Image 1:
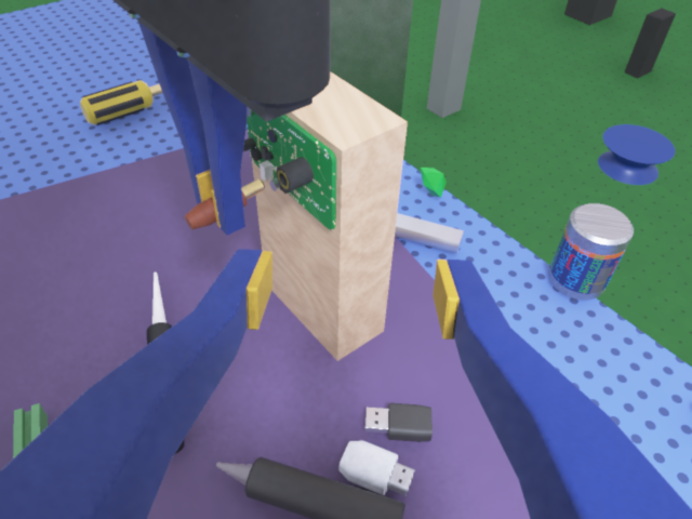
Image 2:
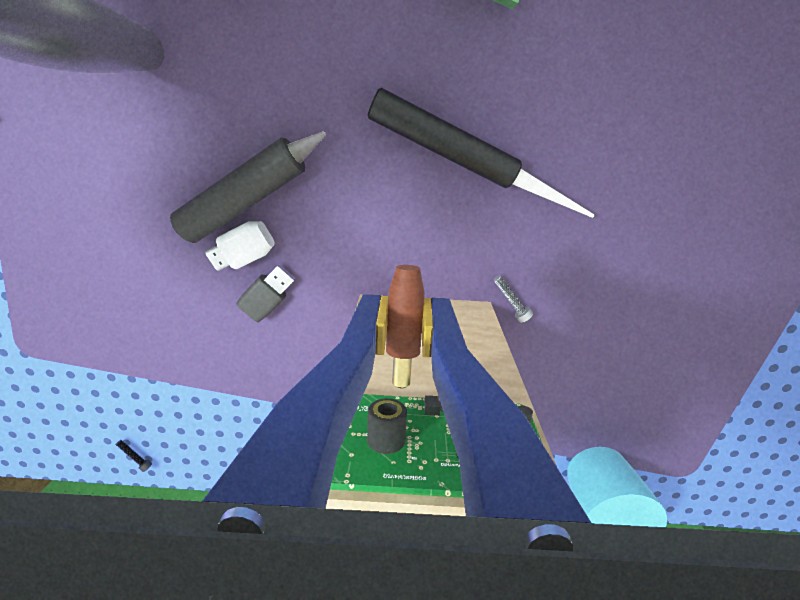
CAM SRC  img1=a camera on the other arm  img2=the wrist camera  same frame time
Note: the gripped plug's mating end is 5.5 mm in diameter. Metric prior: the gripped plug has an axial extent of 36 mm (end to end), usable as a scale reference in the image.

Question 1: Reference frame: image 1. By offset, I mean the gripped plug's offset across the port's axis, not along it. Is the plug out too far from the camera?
Yes
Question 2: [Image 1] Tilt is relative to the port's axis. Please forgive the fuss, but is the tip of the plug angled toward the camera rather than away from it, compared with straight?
Yes
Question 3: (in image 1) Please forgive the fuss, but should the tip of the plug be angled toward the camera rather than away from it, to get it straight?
No
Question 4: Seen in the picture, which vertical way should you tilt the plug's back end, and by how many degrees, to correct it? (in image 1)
Up, 4°
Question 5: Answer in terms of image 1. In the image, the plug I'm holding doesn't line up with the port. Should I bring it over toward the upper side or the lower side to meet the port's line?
lower
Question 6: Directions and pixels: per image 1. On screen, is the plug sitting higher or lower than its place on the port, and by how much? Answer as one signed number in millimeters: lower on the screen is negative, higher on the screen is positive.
+2 mm
